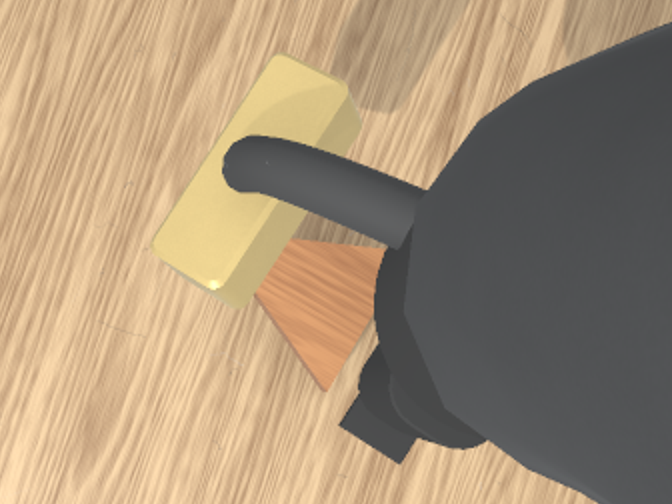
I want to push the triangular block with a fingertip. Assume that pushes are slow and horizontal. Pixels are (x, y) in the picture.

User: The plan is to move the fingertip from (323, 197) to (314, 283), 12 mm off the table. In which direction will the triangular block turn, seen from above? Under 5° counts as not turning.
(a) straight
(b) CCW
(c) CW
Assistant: a
